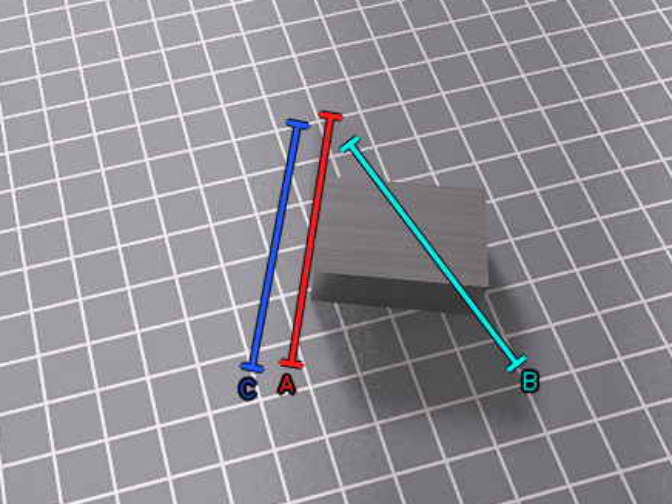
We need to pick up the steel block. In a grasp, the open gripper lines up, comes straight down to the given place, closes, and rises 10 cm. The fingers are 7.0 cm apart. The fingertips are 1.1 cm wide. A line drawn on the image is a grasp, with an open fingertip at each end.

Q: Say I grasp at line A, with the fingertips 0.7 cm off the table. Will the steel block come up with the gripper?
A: Yes
